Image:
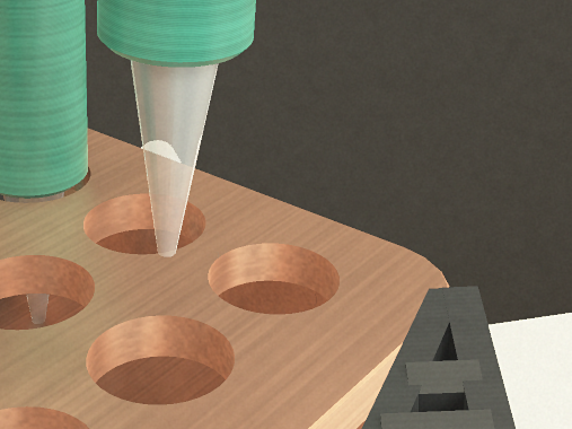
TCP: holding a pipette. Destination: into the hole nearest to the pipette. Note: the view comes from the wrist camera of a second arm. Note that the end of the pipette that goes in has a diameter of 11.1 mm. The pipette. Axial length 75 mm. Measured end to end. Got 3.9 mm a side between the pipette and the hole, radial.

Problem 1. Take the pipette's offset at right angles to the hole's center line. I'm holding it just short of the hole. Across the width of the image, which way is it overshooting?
To the right.
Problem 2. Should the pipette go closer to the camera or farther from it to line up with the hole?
Closer
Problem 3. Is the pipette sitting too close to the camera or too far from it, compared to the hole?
Too far
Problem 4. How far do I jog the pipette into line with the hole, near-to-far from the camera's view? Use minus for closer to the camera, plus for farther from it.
-1 mm
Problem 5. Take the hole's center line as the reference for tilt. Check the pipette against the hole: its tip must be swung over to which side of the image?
Right
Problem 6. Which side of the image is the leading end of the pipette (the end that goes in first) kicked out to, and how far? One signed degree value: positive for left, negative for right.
2°
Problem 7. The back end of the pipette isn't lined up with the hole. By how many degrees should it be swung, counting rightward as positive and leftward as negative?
-2°
